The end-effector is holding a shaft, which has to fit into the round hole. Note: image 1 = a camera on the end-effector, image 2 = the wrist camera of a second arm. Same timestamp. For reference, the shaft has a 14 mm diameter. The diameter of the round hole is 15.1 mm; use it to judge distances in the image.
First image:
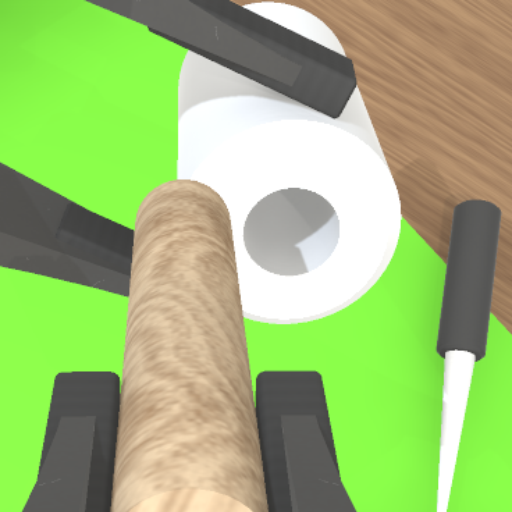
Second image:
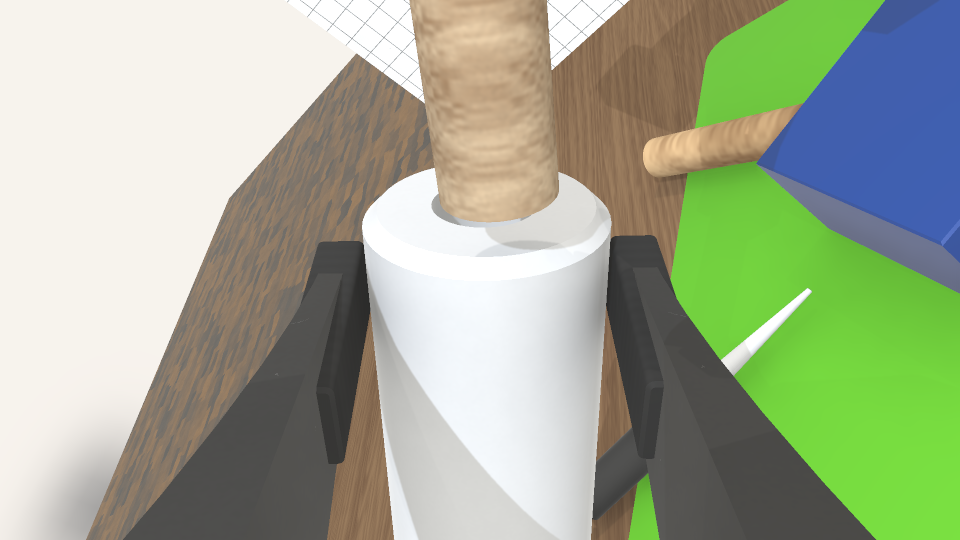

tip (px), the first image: (183, 225)
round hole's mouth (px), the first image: (291, 232)
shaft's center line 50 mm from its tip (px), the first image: (186, 381)
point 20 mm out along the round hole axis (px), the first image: (302, 293)
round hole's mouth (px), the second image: (484, 203)
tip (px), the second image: (499, 192)
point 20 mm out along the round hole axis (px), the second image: (482, 62)
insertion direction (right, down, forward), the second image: [0.02, 0.86, 0.51]
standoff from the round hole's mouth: 10 mm
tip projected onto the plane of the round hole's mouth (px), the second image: (499, 265)
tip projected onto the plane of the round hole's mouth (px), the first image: (183, 198)
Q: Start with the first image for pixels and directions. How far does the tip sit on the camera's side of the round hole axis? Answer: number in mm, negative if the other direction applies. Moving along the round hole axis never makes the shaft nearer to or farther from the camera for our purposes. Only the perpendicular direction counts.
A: 8
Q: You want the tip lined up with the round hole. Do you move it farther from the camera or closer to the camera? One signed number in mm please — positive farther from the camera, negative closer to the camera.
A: 8
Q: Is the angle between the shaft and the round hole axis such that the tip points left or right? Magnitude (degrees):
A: left, 1.0°
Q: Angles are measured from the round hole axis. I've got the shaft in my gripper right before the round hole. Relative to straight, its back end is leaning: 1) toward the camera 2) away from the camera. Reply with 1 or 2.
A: 1
